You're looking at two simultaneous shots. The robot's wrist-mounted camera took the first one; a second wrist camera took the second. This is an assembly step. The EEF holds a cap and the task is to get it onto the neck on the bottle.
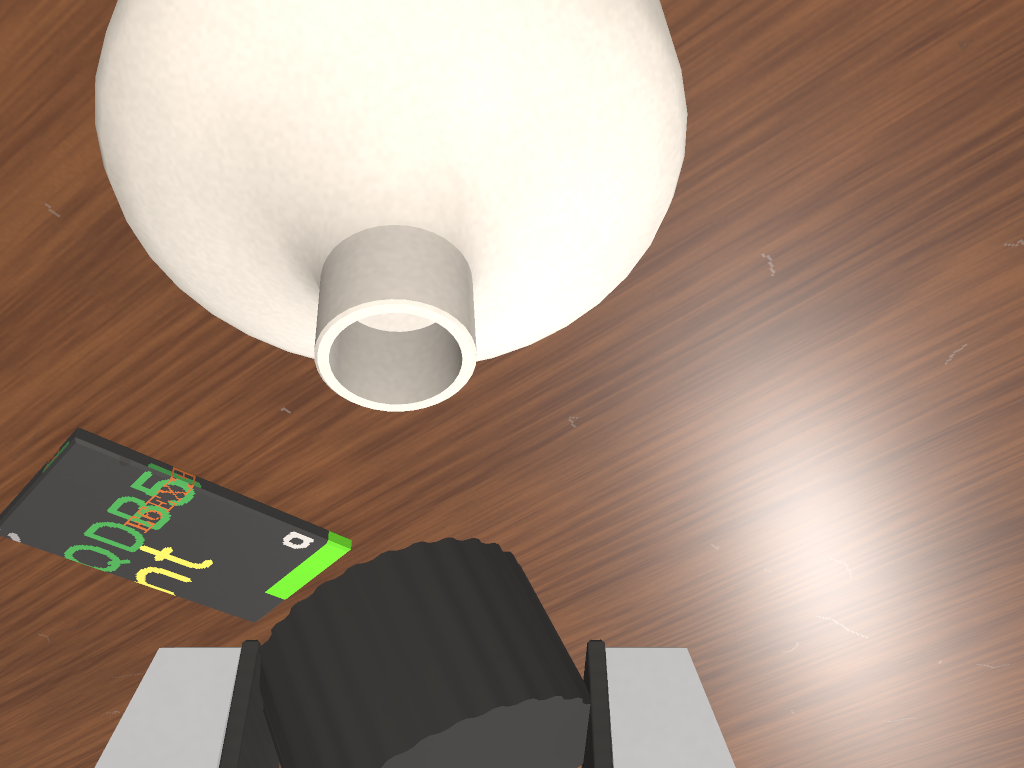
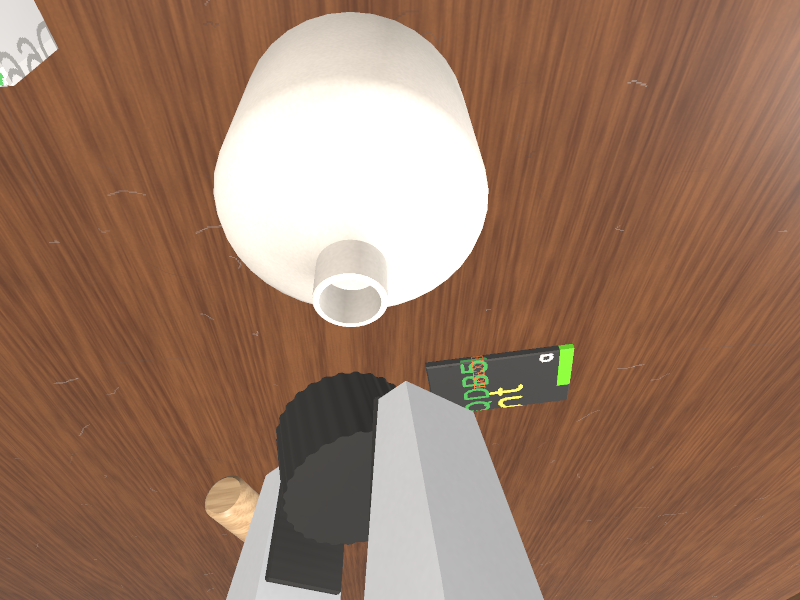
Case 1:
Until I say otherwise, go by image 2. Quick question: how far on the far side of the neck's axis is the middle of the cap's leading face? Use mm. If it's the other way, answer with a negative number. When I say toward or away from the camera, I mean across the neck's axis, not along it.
-0.3
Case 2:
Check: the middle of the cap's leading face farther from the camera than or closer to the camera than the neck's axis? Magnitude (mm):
Closer, 0.3 mm
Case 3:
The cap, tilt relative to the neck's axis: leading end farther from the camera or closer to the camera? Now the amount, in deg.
Farther, 18°
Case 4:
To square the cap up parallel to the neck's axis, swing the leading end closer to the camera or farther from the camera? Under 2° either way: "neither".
Closer
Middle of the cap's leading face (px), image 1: (394, 631)
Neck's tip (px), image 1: (396, 360)
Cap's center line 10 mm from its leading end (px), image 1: (448, 757)
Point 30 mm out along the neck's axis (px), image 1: (391, 676)
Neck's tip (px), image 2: (350, 302)
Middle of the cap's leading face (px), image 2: (344, 427)
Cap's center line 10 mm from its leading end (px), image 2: (358, 476)
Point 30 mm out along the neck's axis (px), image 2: (344, 448)
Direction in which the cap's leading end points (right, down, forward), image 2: [-0.27, -0.45, 0.85]
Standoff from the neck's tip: 26.7 mm
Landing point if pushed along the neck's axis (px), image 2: (349, 301)
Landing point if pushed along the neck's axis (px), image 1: (397, 358)
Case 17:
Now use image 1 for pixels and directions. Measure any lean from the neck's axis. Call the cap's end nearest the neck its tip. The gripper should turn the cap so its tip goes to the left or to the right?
So the tip goes to the right.
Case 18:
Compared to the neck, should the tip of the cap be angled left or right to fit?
Right.
